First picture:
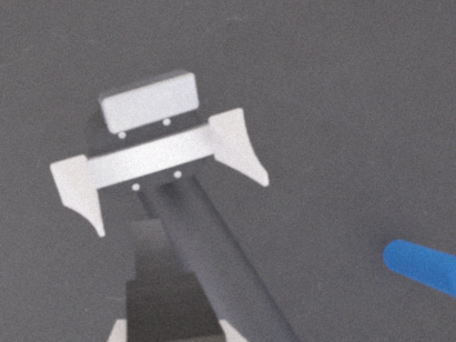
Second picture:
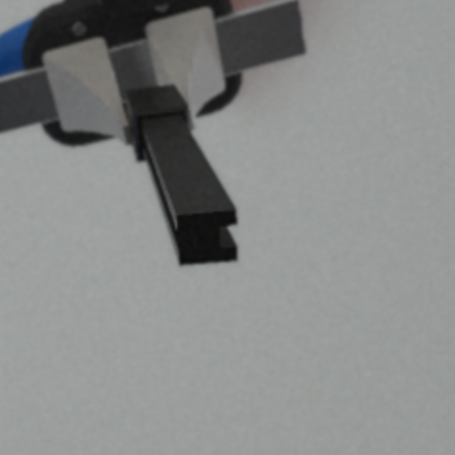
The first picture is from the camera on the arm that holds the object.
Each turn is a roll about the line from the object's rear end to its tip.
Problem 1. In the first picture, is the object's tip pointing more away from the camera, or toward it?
Away
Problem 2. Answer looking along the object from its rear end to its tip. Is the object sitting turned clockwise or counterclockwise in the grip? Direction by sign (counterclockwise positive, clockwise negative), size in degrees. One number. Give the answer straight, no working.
+8
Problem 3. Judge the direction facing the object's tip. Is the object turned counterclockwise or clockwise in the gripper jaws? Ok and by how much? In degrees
Clockwise, 8 degrees
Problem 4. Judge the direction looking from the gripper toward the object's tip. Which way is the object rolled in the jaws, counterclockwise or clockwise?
Counterclockwise
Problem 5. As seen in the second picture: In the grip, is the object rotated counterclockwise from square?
No
